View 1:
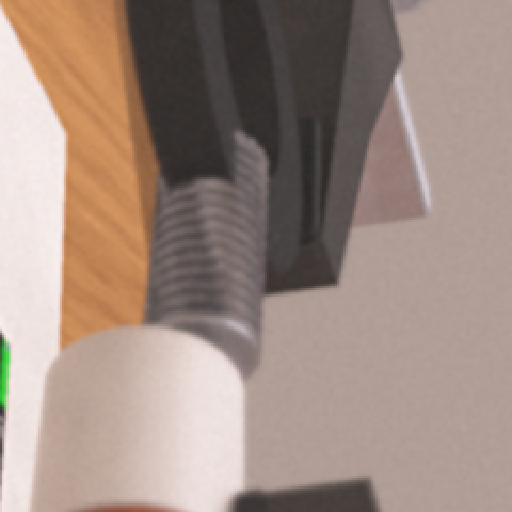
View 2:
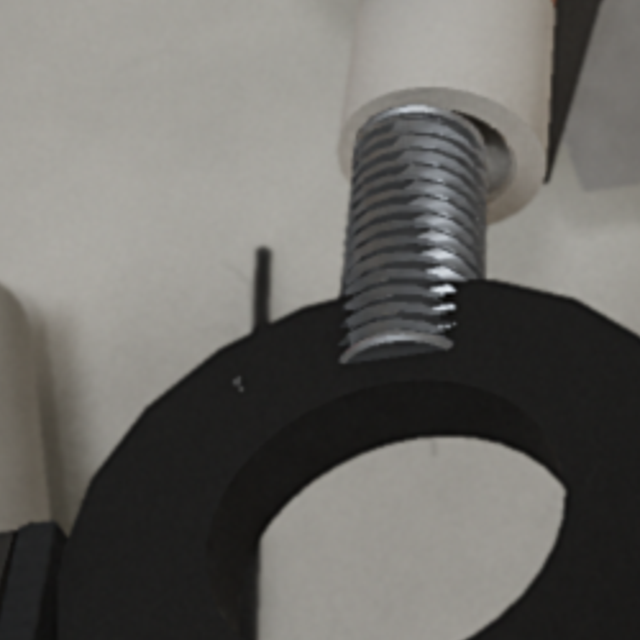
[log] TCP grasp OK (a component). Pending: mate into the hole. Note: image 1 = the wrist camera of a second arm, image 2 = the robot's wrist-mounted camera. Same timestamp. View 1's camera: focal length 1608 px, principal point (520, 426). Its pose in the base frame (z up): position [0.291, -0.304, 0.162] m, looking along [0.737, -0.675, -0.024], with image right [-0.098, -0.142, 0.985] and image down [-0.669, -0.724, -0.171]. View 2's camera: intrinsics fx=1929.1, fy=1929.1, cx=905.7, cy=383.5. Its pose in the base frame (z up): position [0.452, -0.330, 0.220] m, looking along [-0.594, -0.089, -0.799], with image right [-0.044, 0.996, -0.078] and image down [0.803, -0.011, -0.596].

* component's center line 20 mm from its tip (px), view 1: (215, 149)

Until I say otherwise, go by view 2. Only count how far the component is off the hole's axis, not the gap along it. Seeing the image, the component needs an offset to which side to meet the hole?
The right

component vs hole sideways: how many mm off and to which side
1.3 mm, left

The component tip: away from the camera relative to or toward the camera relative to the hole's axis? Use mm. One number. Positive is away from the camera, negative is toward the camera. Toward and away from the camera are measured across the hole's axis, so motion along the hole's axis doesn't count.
-3.3
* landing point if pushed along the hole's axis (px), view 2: (424, 120)
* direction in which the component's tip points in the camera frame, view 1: [0.07, 0.79, -0.61]
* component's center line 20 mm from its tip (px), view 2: (406, 406)
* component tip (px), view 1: (200, 358)

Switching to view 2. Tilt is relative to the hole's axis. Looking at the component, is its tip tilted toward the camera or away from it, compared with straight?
away

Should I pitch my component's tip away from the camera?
No.
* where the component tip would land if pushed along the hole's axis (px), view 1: (199, 386)
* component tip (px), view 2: (421, 150)
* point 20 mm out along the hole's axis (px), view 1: (157, 191)
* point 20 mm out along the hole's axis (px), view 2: (416, 420)
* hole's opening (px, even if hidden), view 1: (145, 394)
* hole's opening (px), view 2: (442, 161)

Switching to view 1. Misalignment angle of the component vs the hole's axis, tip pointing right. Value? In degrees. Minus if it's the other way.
-1
